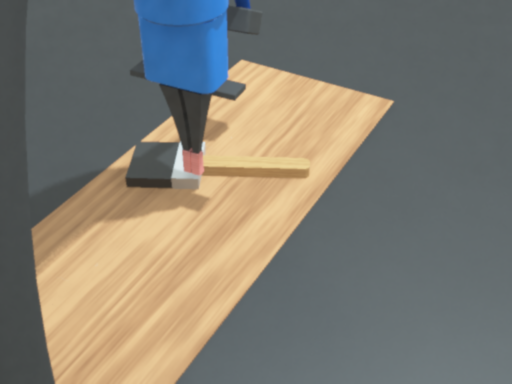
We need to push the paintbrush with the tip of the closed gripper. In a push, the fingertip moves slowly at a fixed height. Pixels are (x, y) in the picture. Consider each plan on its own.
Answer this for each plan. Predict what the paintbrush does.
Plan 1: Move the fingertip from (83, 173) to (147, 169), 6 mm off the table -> It slides along with almost no turn.
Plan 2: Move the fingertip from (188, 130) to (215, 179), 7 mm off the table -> It slides, and turns clockwise by about 30° (seen from above).
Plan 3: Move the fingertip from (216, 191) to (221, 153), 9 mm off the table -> It slides, and turns counterclockwise by about 25° (seen from above).
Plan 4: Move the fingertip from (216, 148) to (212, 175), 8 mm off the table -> It slides, and turns clockwise by about 25° (seen from above).
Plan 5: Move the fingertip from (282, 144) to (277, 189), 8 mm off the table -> It slides, and turns clockwise by about 25° (seen from above).
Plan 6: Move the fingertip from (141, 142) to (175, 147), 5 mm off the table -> It slides along with almost no turn.
